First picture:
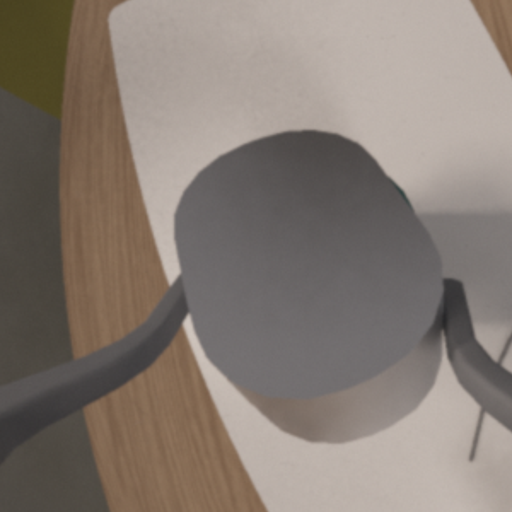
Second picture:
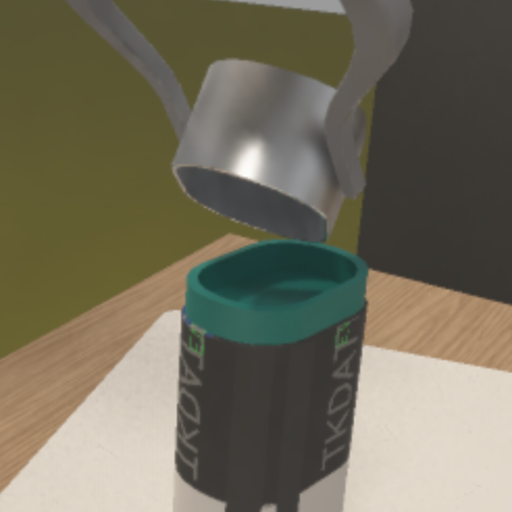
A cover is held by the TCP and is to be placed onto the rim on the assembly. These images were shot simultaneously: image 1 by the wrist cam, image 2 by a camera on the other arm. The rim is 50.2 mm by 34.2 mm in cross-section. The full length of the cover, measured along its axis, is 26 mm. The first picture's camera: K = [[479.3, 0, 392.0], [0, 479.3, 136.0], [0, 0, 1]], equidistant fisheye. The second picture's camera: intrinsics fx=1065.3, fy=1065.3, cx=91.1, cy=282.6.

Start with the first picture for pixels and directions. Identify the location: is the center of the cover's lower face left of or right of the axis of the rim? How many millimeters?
2.6 mm left
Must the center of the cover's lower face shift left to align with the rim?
No
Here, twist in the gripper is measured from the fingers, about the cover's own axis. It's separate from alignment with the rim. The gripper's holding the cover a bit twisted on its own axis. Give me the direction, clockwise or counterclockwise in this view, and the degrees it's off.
Counterclockwise, 26.6°
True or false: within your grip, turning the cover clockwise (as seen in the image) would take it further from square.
False
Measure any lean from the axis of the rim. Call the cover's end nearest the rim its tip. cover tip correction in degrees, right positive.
-4.4
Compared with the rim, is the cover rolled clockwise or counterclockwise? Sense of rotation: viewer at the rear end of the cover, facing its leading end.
Counterclockwise
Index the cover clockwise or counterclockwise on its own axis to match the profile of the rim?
Clockwise
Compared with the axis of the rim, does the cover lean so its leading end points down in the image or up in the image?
Down
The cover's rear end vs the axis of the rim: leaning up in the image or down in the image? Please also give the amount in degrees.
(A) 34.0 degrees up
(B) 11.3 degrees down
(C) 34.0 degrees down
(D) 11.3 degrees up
A
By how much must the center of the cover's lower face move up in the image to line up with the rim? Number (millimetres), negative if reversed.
9.5
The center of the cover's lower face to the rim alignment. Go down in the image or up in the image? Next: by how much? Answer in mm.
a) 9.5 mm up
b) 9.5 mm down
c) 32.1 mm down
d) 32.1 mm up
a
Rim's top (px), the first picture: (345, 267)
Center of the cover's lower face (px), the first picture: (322, 313)
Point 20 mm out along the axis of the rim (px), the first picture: (335, 267)
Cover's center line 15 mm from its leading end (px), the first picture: (306, 273)
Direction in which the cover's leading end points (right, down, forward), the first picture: [0.08, 0.76, 0.64]
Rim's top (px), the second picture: (278, 272)
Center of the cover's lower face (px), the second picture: (251, 205)
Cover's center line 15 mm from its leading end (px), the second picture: (272, 148)
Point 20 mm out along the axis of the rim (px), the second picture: (284, 197)
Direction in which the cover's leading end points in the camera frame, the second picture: [-0.36, 0.93, -0.07]
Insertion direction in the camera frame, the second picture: [-0.01, 0.92, 0.40]
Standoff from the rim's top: 19.3 mm
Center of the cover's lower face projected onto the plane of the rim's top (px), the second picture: (246, 279)
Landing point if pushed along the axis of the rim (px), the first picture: (333, 306)
